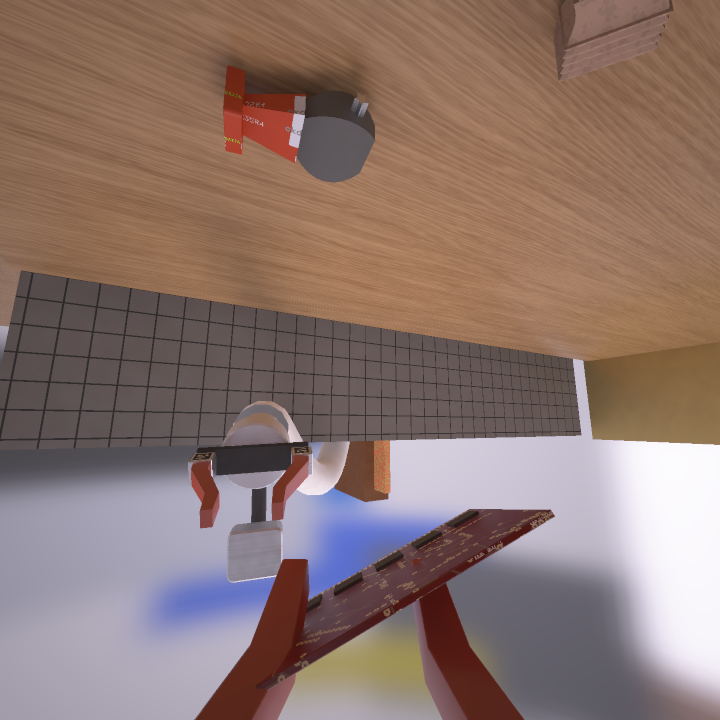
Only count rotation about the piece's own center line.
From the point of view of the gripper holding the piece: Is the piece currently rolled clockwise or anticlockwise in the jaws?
Anticlockwise
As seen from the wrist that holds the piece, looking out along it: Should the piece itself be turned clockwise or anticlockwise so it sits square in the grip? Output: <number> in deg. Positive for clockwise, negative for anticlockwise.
25
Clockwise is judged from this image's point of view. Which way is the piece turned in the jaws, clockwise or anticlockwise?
Anticlockwise
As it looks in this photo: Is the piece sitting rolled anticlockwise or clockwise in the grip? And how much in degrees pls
Anticlockwise, 25 deg
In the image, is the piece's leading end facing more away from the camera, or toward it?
Away
